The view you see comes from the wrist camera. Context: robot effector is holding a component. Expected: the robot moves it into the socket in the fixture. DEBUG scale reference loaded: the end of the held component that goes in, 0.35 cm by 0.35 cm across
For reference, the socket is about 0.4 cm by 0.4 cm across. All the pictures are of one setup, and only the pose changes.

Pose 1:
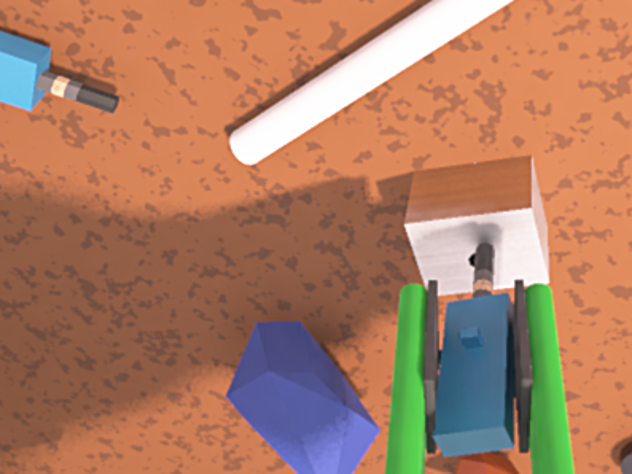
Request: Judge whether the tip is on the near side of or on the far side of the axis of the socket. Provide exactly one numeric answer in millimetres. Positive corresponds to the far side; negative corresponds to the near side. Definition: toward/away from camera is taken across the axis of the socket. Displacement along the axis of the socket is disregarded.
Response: -3.4

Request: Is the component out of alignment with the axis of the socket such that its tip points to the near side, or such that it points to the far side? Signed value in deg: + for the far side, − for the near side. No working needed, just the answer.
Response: -2

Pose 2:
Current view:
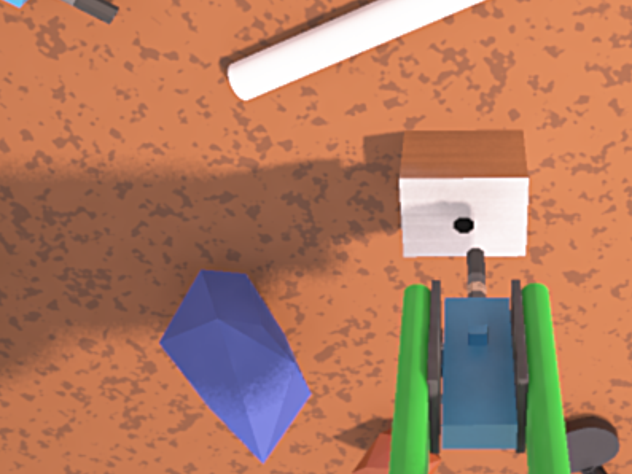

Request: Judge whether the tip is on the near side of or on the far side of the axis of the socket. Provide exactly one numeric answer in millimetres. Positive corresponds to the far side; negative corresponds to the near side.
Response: 2.5

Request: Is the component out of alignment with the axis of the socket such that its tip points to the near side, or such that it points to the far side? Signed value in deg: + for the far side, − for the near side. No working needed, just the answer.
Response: 0

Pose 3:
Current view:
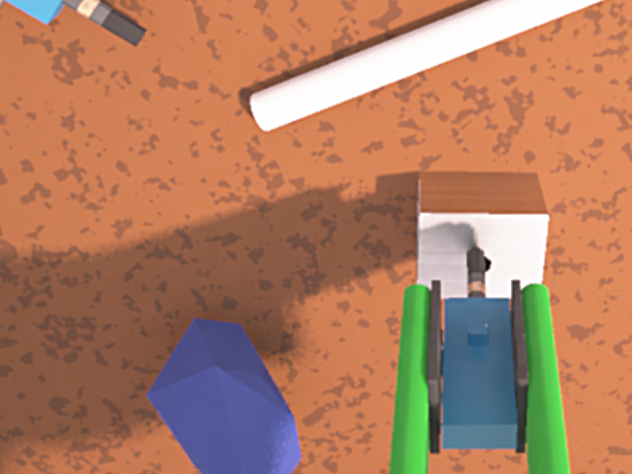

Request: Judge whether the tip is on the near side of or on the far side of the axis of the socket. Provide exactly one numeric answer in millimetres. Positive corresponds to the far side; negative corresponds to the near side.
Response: -3.0

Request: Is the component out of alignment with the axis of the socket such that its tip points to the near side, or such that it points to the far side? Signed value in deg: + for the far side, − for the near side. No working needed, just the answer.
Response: -7

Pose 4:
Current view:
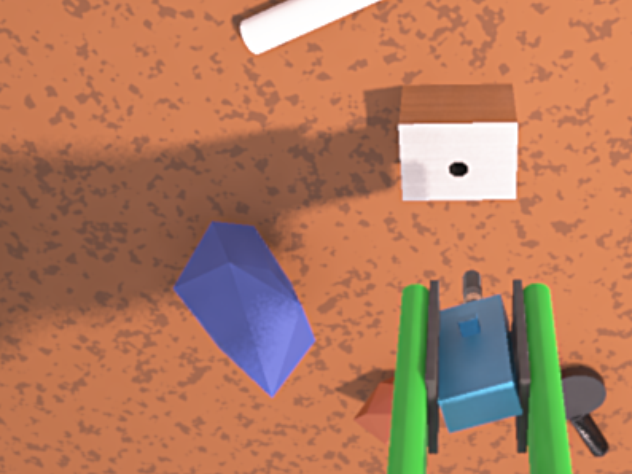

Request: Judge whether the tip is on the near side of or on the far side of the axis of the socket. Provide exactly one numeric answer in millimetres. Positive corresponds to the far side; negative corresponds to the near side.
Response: 9.0

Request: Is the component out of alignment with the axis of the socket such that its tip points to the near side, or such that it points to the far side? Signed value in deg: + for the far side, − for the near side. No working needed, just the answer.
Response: 15

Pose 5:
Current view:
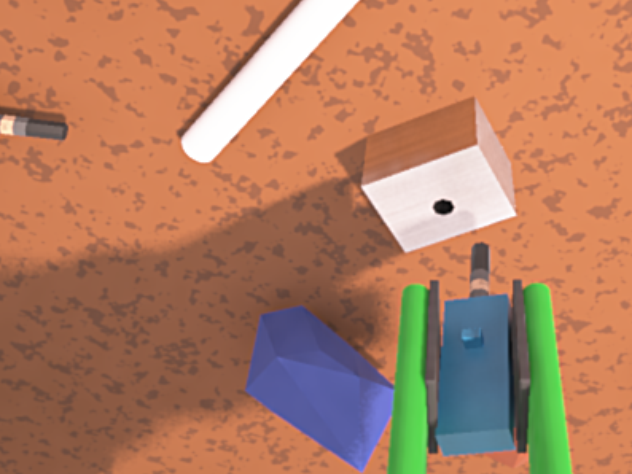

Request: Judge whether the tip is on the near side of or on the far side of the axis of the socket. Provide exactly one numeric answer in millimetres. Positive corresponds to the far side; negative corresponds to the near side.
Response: 3.4

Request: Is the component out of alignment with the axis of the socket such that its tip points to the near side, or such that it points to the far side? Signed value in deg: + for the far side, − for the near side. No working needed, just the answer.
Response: -1

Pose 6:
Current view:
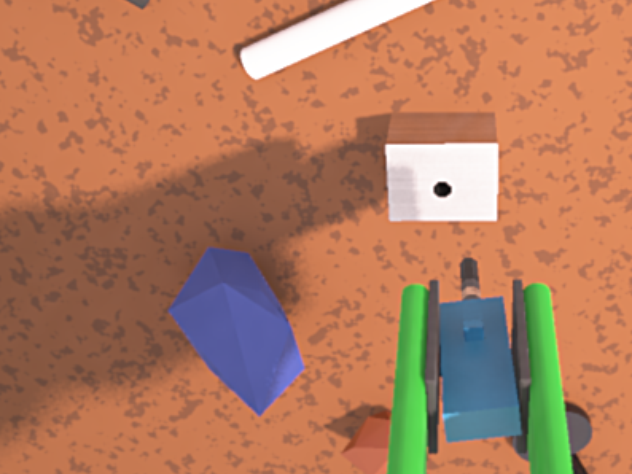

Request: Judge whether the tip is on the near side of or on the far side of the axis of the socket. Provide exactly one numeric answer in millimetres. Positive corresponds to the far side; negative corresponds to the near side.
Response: -0.5

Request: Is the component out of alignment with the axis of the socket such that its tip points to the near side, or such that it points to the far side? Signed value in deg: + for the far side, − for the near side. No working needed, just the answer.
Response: 0

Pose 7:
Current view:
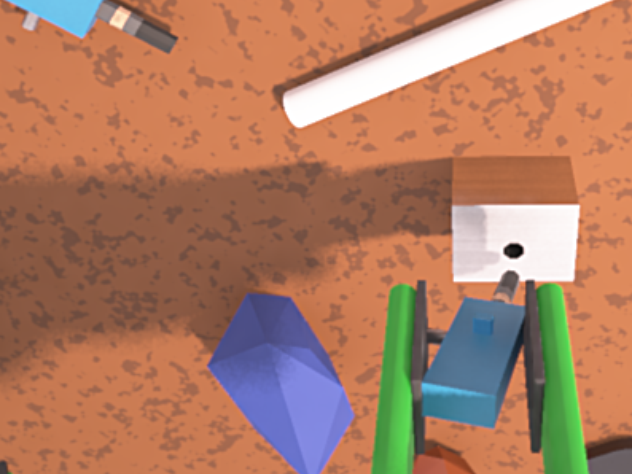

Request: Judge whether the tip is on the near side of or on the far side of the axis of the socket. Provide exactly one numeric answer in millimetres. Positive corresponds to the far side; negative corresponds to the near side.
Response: 1.3

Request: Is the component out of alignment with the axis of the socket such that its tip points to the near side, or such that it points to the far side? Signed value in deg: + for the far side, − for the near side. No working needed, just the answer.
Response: 16

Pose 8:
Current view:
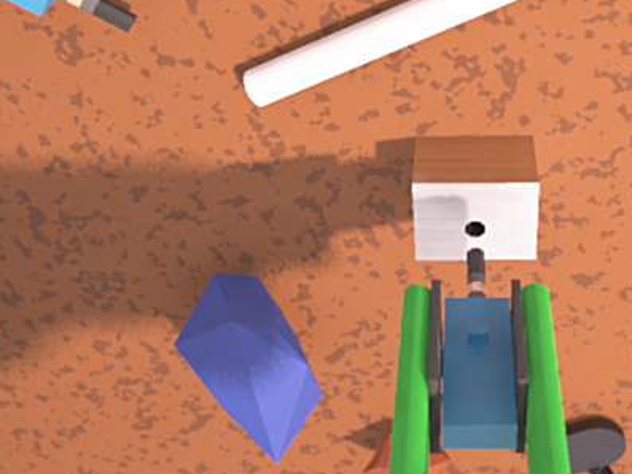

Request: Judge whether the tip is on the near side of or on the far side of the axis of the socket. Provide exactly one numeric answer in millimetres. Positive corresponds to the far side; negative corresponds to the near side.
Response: 0.0

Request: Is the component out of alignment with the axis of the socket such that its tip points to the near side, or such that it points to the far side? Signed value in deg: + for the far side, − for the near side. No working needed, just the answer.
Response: 0
